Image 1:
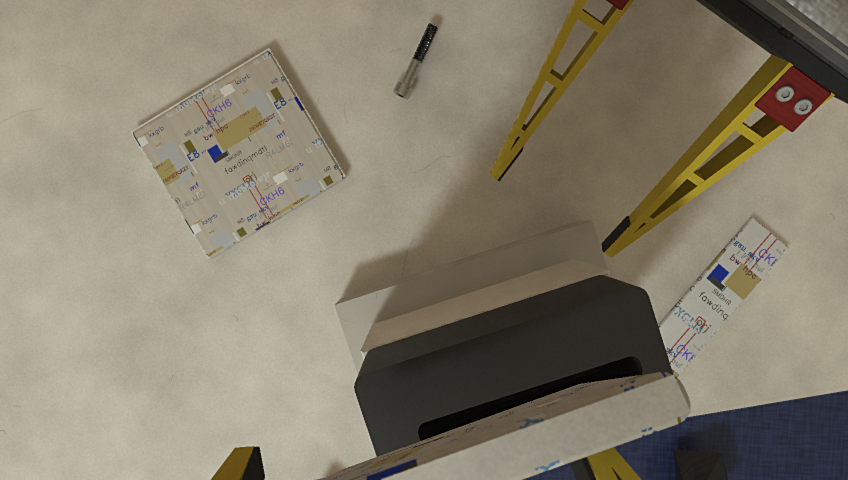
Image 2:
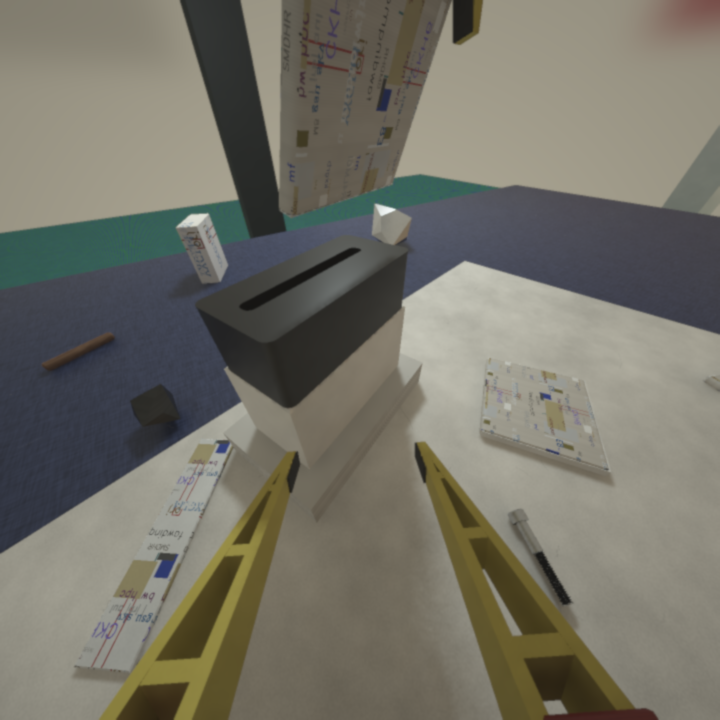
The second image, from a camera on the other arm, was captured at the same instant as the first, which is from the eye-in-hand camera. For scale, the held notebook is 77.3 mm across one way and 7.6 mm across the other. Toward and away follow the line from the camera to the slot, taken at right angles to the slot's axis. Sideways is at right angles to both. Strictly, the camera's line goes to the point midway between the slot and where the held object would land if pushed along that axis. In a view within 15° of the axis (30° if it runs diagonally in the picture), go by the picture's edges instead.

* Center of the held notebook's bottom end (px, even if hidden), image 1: (465, 439)
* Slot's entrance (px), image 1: (530, 401)
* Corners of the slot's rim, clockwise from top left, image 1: (416, 424), (636, 354), (643, 377), (424, 448)
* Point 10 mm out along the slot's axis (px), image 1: (535, 411)
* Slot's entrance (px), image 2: (310, 273)
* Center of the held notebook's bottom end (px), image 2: (346, 195)
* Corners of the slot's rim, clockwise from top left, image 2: (236, 305), (351, 246), (363, 249), (249, 312)
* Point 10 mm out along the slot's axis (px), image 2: (307, 252)
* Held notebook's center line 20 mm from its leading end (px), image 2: (357, 139)
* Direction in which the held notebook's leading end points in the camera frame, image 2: [-0.26, 0.57, 0.78]
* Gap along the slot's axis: 2.90 cm
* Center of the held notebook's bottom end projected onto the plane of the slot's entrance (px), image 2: (349, 259)
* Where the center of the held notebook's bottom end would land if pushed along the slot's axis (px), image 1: (458, 405)
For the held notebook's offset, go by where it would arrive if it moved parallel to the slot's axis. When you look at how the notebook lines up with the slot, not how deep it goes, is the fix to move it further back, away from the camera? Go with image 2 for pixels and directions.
No
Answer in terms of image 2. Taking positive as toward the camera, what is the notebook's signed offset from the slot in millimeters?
-13.0 mm
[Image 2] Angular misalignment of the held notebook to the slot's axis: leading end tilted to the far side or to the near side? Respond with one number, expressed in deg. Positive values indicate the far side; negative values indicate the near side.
12.2
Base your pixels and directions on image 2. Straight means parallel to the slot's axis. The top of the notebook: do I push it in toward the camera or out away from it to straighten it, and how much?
Out away from the camera, 12.2 degrees
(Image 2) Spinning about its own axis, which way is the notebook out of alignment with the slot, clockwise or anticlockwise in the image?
It's out anticlockwise.
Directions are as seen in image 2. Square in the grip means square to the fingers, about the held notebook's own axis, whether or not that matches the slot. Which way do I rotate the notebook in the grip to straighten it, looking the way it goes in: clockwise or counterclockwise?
clockwise
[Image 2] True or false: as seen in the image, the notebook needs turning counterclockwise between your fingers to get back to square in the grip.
False
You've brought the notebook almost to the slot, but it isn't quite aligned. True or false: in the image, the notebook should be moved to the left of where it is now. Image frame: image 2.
True
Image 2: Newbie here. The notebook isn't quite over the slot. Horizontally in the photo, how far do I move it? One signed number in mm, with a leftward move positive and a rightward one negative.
+20.0 mm
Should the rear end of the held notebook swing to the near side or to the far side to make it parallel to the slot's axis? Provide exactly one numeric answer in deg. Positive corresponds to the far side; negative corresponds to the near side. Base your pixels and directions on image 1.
19.0
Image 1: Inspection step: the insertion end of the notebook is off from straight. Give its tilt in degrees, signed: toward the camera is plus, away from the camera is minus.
-19.0°
